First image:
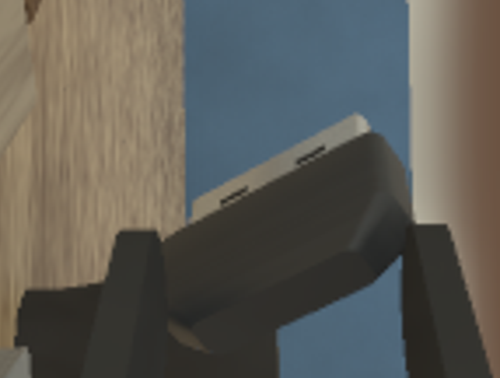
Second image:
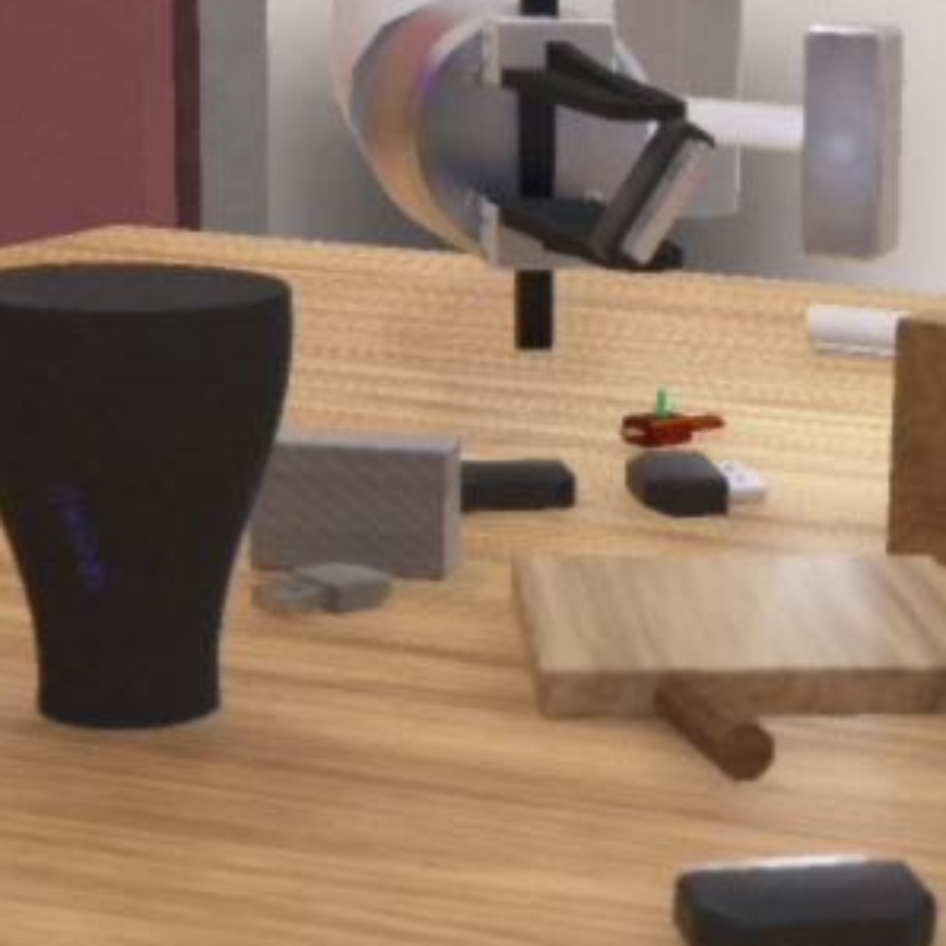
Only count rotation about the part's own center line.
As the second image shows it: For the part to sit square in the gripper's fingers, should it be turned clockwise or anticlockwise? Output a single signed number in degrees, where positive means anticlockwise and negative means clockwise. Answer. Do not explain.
+32

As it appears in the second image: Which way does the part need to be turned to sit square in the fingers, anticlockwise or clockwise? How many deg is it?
32 degrees anticlockwise

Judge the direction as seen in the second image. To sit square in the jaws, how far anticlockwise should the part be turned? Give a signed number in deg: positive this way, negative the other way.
+32

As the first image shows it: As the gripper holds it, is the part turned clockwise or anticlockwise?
anticlockwise
